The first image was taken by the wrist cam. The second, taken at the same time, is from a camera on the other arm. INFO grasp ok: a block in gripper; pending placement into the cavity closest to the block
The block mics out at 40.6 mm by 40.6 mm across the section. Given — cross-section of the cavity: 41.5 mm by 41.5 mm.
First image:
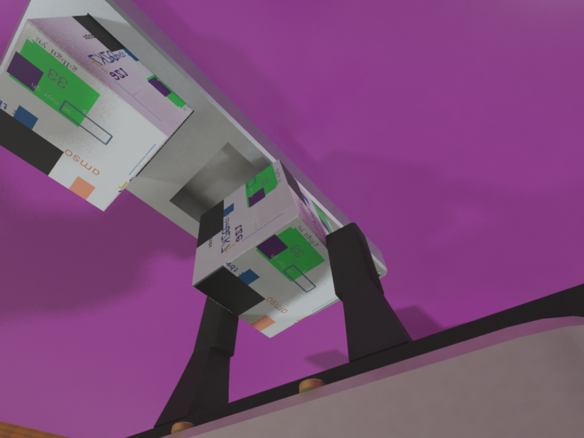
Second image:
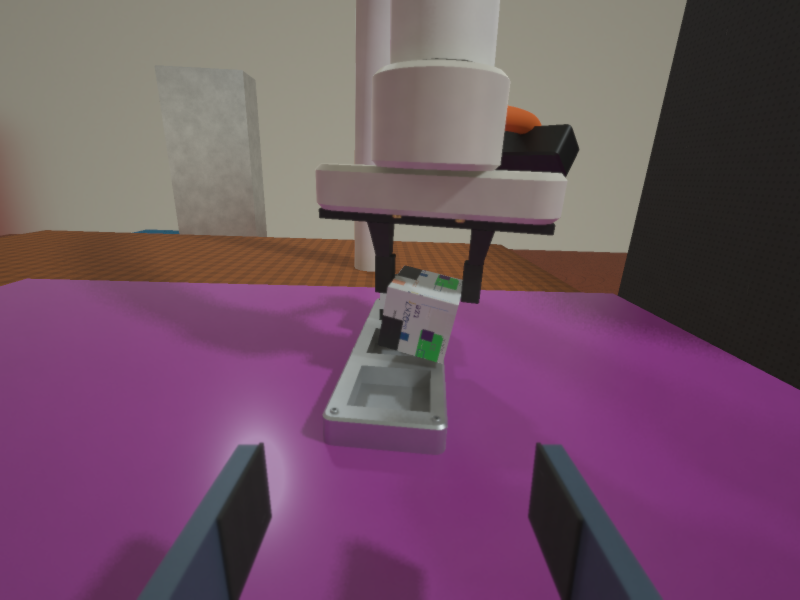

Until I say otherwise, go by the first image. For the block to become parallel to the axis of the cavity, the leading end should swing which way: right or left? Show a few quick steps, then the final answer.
Leading end at (268, 219)
30 mm back along its center line: (278, 266)
If it were straight, that would be at (263, 268)
The difference has a component of 14.1 px right
At about 2.77 px/mm, that's 14.1 / 2.77 = 5.1 mm
Its tail end leans asin(5.1 / 30) = 10° that way, so its leading end points left
Answer: Right

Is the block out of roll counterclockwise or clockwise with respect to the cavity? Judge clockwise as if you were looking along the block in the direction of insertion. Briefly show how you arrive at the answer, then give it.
Across its leading end, its midline runs from (232, 243) to (306, 193)
Matched to the cavity, that would run from (237, 247) to (302, 188)
So it's rolled about 8° clockwise
Answer: Clockwise

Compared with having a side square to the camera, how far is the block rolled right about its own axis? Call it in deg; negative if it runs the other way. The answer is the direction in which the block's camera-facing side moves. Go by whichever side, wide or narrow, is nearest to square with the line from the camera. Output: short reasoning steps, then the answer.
Across its leading end, its midline runs from (232, 243) to (306, 193)
Square to the camera, that would run from (222, 228) to (313, 210)
So it's rolled about 27° left
Answer: -27

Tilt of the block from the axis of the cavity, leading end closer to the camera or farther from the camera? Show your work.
Leading end at (268, 219)
30 mm back along its center line: (278, 266)
If it were straight, that would be at (263, 268)
The difference has a component of 3.8 px closer to the camera
At about 2.0 px/mm, that's 3.8 / 2.0 = 1.9 mm
Its tail end leans asin(1.9 / 30) = 4° that way, so its leading end points farther from the camera
Answer: Farther

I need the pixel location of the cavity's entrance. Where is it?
(233, 203)

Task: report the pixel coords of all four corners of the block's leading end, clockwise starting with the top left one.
(200, 215), (278, 158), (329, 222), (260, 267)

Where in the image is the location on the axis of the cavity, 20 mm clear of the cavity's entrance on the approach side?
(225, 229)

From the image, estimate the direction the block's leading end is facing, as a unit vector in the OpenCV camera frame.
[-0.18, -0.56, 0.81]

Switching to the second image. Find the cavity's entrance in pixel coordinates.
(401, 341)

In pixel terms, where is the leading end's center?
(416, 338)

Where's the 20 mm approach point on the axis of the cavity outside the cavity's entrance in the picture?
(402, 314)

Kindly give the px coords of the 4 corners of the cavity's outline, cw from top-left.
(375, 328), (431, 331), (431, 357), (366, 352)

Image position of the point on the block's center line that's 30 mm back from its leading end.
(425, 297)

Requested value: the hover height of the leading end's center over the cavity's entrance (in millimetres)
8.9 mm

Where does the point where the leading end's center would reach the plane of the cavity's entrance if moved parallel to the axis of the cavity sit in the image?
(415, 351)

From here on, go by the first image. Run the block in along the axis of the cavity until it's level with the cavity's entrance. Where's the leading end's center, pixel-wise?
(269, 207)

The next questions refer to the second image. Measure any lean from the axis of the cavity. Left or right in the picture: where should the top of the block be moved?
Left

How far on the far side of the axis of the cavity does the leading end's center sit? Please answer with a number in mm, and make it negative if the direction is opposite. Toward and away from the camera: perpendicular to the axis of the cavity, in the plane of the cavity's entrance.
-13.6

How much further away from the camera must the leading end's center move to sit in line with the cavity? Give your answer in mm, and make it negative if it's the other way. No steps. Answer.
13.6
